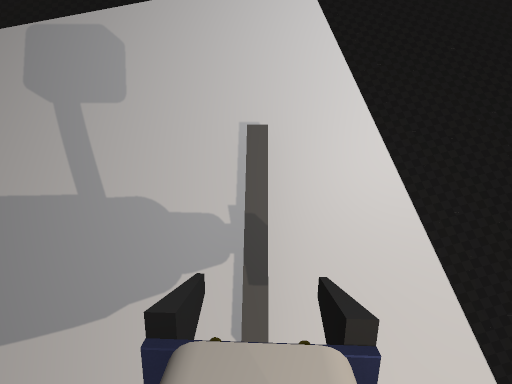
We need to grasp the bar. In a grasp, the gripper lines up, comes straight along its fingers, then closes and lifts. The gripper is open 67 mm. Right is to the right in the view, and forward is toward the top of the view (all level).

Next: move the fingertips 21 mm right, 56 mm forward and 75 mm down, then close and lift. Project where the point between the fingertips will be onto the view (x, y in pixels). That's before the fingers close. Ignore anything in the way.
(284, 224)

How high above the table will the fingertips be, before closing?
12 mm

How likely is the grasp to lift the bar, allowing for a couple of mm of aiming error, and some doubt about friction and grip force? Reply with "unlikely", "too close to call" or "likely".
too close to call
